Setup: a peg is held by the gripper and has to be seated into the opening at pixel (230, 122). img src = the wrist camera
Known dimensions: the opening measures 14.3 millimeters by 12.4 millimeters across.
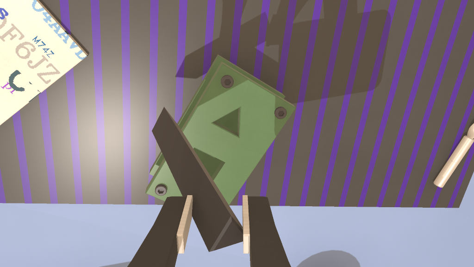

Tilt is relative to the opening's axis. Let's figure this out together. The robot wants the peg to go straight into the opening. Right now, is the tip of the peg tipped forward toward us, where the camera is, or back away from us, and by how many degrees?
Forward toward us, 8 degrees.

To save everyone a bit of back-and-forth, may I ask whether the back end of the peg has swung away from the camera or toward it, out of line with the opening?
Away

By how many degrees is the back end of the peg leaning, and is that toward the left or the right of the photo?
16°, toward the right.

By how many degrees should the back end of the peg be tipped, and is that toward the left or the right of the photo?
16°, toward the left.

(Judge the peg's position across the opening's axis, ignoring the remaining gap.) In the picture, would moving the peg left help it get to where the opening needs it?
No

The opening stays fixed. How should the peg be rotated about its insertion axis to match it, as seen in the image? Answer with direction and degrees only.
clockwise 32 degrees

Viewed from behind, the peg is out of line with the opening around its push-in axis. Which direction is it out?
Counterclockwise

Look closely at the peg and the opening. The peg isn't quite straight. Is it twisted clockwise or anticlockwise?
anticlockwise

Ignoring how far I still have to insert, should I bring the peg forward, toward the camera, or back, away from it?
I should bring it back.

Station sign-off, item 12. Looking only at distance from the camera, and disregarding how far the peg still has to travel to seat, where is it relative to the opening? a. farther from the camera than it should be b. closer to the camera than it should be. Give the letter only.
b
